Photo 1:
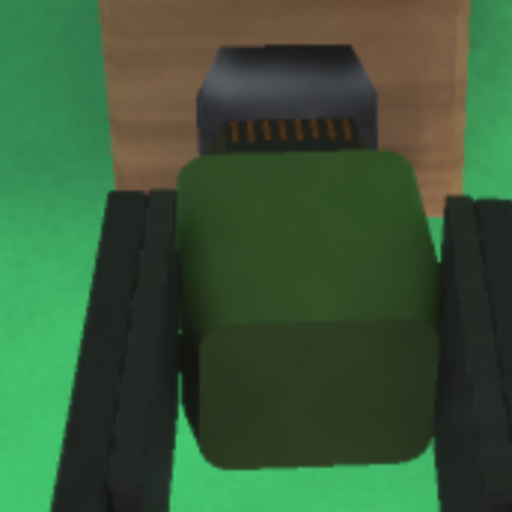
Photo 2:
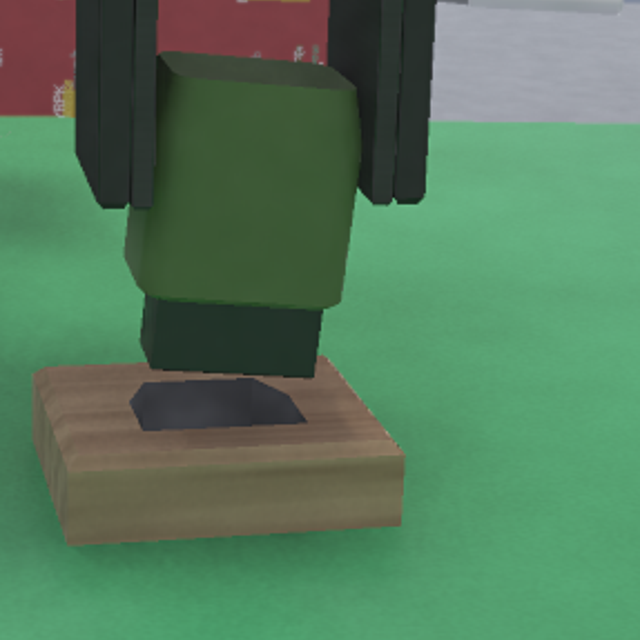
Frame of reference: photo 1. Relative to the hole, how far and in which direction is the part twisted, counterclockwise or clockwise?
It's twisted 2° clockwise.
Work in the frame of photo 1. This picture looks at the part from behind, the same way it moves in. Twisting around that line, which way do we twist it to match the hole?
Counterclockwise.
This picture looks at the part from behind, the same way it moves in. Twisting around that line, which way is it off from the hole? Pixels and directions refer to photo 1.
Clockwise.
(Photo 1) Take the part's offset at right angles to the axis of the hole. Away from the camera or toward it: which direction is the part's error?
Away from the camera.
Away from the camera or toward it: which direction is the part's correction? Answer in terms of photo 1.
Toward the camera.
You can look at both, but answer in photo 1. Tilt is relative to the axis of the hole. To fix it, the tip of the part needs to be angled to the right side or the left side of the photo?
It needs to be angled to the right side.
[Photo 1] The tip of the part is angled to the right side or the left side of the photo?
It is angled to the left side.
